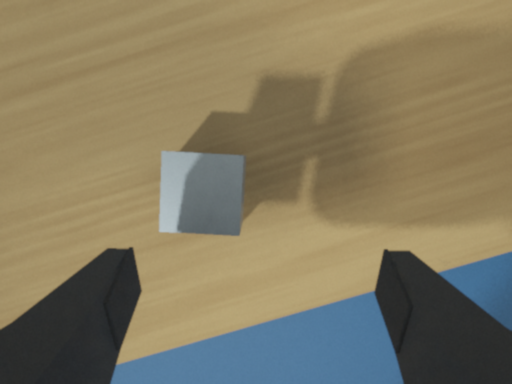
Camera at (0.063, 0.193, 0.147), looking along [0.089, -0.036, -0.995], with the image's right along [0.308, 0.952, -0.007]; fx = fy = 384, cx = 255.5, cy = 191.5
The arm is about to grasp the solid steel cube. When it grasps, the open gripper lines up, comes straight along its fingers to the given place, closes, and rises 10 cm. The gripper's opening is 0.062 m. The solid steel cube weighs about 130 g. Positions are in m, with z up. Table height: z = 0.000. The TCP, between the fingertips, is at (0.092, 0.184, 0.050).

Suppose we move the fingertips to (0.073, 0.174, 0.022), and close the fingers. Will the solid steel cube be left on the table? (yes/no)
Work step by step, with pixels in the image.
Open fingertips: (116, 201) and (306, 202)
Their height above the table: 0.022 m
Way in: clear.
The fingers overlap it by 0.007 m from their tips.
Width at the pads: 0.025 m
Once gripped, the pads press on it head-on.
Weight: about 130 g
Center of mass: (206, 190)
The pads can hold that.
Answer: no
